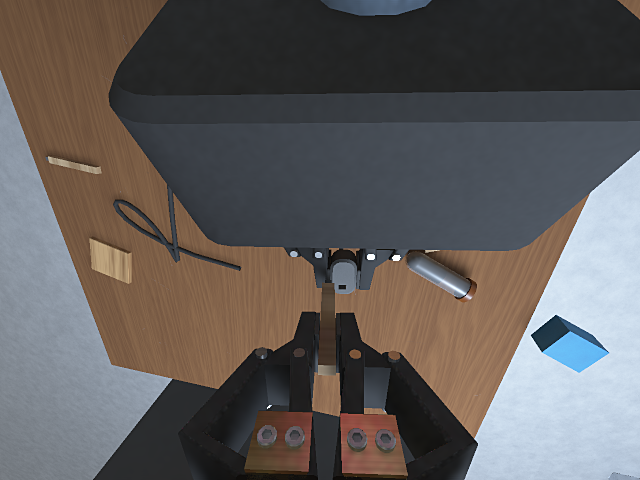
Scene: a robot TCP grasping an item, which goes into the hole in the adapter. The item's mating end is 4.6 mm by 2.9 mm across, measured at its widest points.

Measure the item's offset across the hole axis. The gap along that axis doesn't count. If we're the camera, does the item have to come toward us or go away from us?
away from us
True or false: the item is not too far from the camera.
True
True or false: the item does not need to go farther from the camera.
False
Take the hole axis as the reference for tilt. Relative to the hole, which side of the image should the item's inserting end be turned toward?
Right
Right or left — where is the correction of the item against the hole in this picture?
Right
